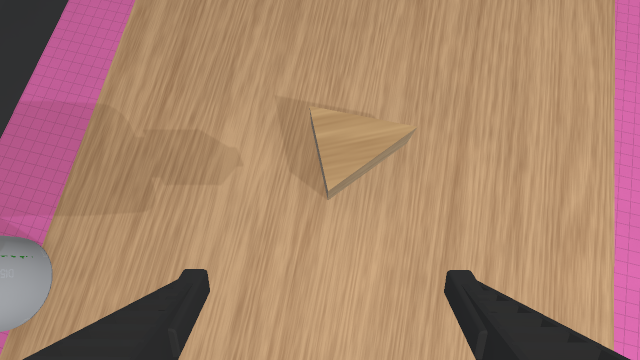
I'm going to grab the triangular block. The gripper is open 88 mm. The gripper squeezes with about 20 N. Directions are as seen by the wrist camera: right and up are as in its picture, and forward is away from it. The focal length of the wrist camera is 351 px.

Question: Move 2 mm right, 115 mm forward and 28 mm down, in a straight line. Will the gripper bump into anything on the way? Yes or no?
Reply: No
